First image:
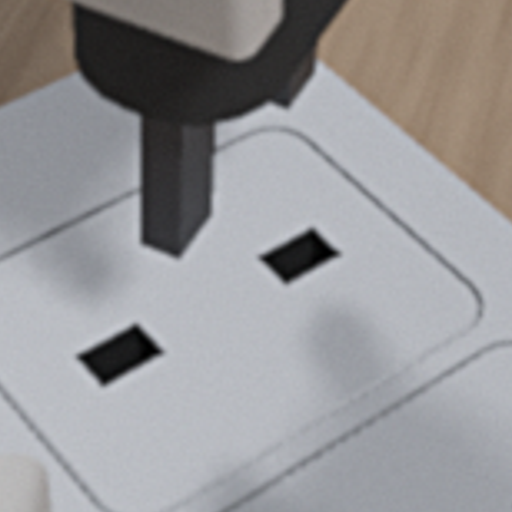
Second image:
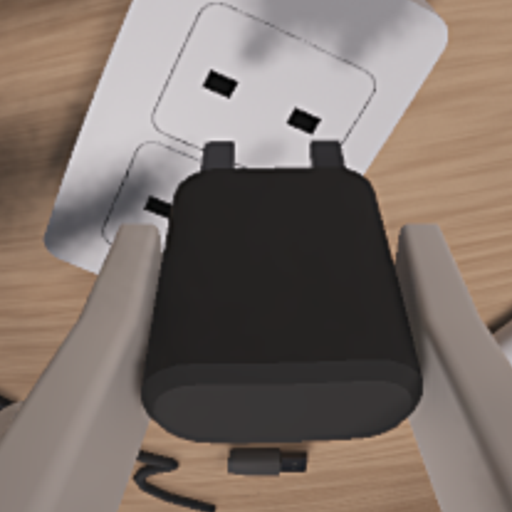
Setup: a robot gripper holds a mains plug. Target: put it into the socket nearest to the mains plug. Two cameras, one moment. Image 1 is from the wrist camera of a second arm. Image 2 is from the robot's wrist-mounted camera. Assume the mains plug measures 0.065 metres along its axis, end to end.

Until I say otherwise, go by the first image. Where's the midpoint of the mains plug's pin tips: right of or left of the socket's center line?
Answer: right

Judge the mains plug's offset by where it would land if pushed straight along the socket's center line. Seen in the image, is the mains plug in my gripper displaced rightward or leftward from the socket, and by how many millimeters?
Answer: Rightward, 2.1 mm

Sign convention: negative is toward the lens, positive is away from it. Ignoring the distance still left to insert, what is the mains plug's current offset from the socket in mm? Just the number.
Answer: 1.1

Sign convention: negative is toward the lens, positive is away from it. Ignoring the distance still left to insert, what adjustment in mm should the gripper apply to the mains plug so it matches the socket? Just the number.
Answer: -1.1

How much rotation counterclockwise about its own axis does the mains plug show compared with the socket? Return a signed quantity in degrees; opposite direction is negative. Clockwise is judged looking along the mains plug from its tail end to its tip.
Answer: 26.9
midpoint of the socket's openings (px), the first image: (212, 303)
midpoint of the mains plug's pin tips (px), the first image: (232, 157)
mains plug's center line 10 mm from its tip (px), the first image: (236, 78)
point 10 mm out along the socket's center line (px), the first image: (211, 234)
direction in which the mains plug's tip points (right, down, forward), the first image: [-0.09, 0.70, 0.71]
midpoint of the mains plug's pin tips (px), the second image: (272, 147)
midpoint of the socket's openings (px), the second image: (262, 103)
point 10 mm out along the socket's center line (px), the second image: (262, 122)
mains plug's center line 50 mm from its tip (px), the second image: (279, 328)
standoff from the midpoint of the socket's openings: 19.2 mm
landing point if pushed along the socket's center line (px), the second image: (270, 107)
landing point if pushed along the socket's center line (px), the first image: (233, 294)
